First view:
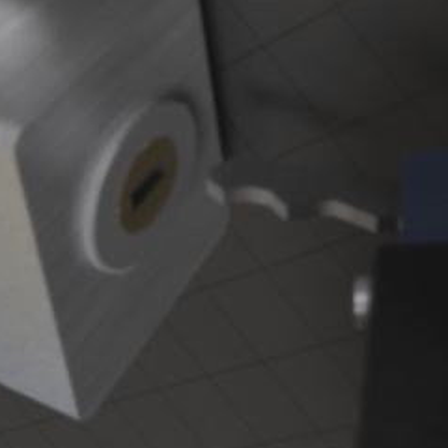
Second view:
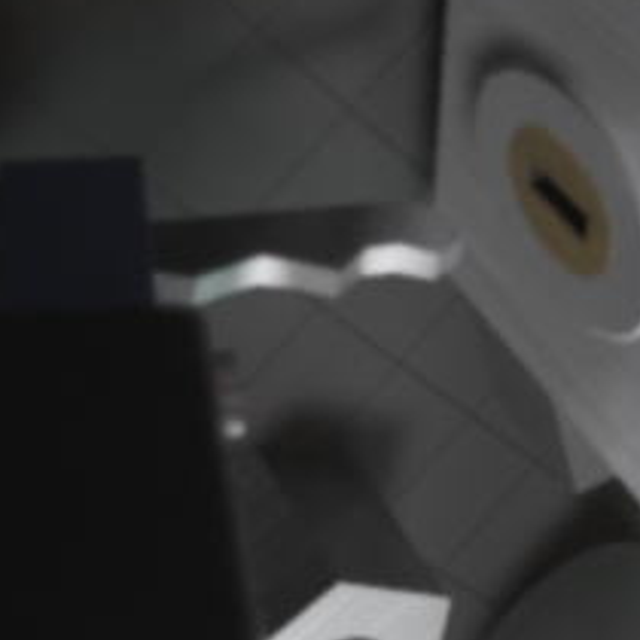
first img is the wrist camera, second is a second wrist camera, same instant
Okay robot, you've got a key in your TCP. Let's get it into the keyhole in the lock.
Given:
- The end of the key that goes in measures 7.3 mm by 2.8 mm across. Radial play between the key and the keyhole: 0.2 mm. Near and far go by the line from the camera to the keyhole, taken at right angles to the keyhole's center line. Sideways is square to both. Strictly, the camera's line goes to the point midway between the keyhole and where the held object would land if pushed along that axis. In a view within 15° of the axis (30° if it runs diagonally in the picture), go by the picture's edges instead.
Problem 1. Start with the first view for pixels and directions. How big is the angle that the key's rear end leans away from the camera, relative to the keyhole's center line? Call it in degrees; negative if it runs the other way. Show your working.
If it were straight, the key would be seen about 61° from end-on
It's seen about 75° from end-on
Its rear end leans 75 - 61 = 14° further from the camera, so its leading end points nearer to the camera
Answer: +14
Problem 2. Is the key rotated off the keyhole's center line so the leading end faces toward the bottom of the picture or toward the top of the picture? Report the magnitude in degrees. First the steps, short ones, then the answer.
Leading end at [209, 179]
20 mm back along its center line: [346, 201]
If it were straight, that would be at [333, 219]
The difference has a component of 21.8 px toward the top of the picture
At about 8.16 px/mm, that's 21.8 / 8.16 = 2.7 mm
Its rear end leans asin(2.7 / 20) = 8° that way, so its leading end points toward the bottom of the picture
Answer: Down, 8°
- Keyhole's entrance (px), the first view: [149, 184]
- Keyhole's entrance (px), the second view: [558, 199]
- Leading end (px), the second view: [455, 240]
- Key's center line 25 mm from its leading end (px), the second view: [184, 264]
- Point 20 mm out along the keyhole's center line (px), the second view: [371, 280]
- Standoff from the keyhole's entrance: 9.5 mm
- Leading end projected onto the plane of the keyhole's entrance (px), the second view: [540, 203]
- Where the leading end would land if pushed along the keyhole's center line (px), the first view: [155, 161]
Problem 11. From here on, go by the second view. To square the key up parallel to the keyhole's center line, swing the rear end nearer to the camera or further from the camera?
Nearer
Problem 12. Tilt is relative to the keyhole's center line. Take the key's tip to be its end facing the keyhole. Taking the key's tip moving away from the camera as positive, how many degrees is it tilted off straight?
-4°
